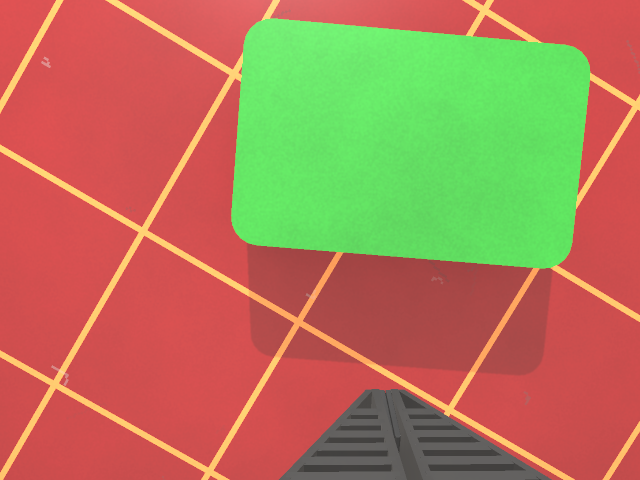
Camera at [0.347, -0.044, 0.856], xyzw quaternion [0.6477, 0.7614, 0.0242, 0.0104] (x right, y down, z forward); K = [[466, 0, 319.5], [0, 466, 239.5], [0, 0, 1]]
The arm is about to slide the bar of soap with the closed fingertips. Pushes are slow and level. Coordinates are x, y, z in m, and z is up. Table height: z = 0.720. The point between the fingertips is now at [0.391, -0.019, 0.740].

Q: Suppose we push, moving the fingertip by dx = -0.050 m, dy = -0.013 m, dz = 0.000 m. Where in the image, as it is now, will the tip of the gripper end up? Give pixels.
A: [364, 203]

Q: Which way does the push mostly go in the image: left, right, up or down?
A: up

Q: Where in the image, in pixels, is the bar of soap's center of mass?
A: [400, 152]

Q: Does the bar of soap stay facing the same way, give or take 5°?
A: No

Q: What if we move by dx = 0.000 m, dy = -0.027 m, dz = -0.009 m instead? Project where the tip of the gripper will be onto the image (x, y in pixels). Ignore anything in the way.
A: [281, 377]

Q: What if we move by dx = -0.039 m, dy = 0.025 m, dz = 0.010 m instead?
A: [525, 276]

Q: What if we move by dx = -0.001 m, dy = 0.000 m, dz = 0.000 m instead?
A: [384, 401]

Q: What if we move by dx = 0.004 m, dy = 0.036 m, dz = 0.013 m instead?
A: [543, 467]

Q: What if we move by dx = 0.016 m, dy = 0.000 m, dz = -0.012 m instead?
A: [367, 444]
